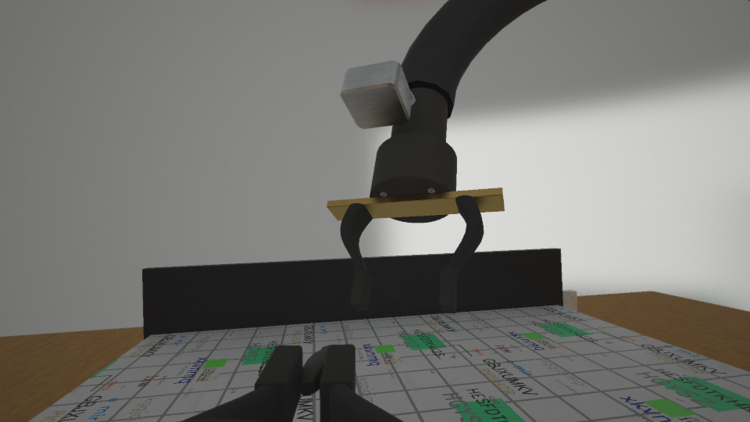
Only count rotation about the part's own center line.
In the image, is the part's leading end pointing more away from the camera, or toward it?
away
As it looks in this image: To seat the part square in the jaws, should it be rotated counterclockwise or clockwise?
clockwise
